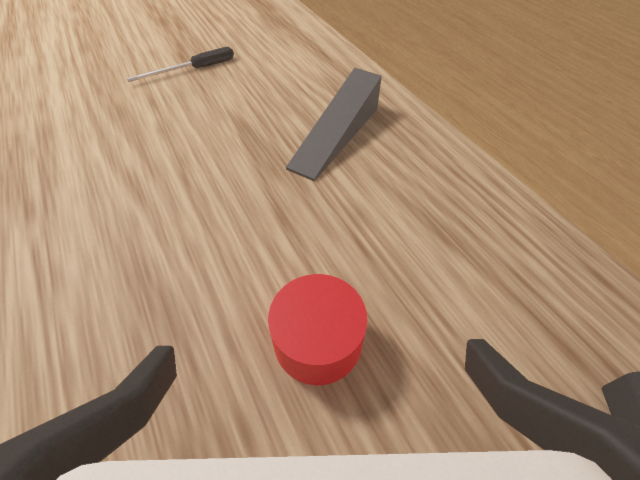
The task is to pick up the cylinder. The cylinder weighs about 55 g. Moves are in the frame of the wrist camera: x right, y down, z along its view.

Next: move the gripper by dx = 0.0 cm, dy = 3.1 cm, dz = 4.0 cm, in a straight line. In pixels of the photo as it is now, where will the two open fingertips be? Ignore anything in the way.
(210, 403) and (430, 398)

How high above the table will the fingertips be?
3.4 cm

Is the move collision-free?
Yes

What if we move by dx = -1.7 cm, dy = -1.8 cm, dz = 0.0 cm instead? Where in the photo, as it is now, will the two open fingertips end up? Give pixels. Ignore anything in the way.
(124, 307) and (414, 301)

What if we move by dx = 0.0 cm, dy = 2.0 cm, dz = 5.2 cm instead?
(218, 368) and (422, 364)

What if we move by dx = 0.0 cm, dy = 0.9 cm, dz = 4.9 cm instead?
(216, 348) and (424, 343)
